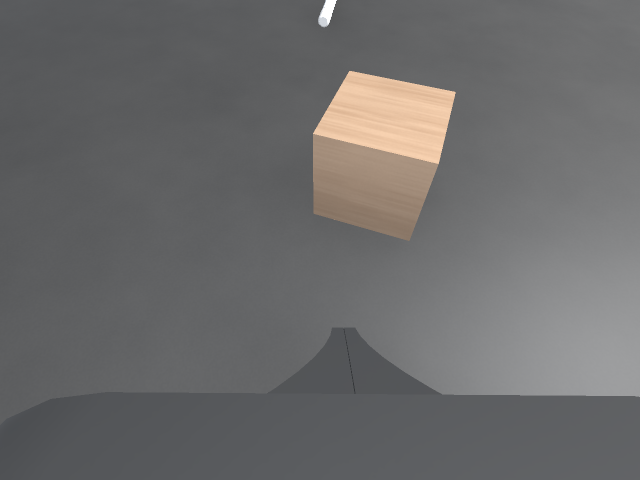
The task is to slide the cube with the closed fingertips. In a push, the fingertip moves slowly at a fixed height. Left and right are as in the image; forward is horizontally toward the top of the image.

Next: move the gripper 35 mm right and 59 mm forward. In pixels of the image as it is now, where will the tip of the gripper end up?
(423, 197)

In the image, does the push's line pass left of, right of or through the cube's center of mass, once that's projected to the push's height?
Right of it

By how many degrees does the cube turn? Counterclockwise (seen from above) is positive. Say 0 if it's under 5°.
30
